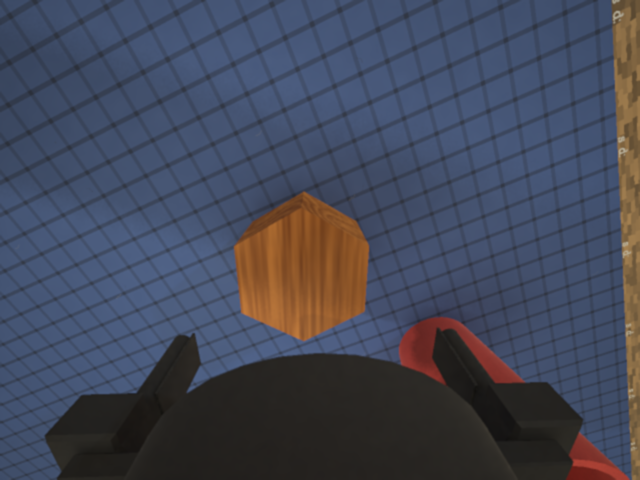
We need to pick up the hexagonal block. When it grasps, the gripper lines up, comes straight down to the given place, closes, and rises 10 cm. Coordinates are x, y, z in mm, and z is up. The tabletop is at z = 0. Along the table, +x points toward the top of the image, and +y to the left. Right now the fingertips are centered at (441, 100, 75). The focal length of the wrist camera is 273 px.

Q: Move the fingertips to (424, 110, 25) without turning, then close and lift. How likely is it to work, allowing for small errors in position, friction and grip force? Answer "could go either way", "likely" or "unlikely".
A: unlikely

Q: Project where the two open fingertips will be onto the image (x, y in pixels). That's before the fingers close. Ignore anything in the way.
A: (219, 311) and (380, 308)

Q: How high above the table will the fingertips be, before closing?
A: 25 mm

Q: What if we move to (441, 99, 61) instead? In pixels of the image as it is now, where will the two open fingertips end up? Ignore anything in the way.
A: (213, 326) and (424, 321)

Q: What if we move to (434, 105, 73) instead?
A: (189, 357) and (417, 352)

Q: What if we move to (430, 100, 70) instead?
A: (207, 358) and (425, 352)

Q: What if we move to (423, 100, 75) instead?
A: (204, 381) and (428, 375)

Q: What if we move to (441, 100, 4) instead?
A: (241, 270) and (389, 267)

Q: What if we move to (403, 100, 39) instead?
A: (233, 355) and (399, 351)

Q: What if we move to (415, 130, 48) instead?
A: (168, 351) and (351, 347)

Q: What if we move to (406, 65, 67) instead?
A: (289, 393) and (488, 387)
